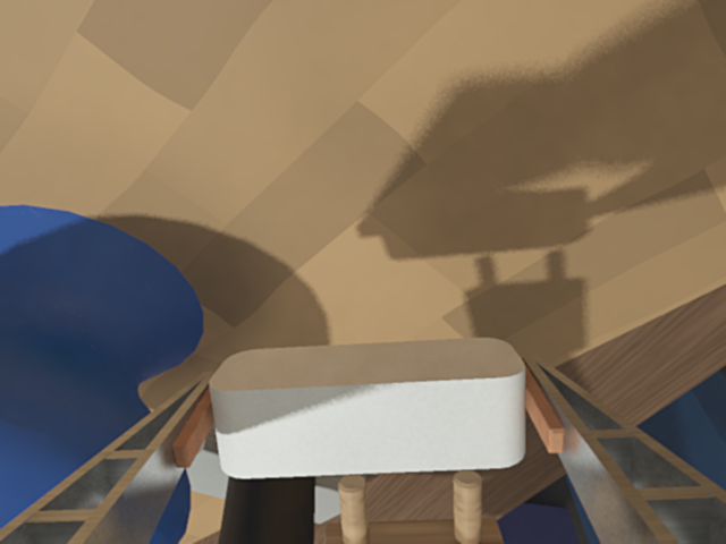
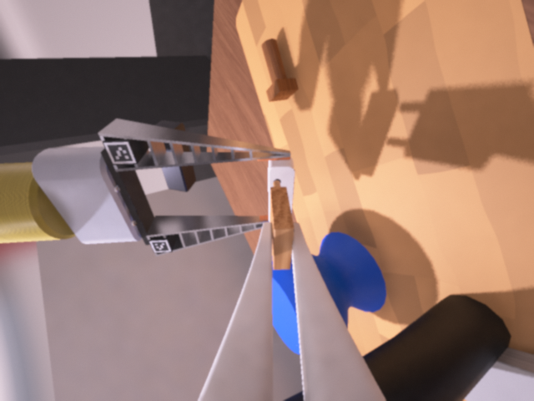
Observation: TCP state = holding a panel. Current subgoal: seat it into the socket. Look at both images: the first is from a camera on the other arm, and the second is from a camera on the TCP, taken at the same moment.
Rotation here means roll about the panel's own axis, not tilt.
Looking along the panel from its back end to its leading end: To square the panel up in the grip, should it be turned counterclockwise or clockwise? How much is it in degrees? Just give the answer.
0 degrees
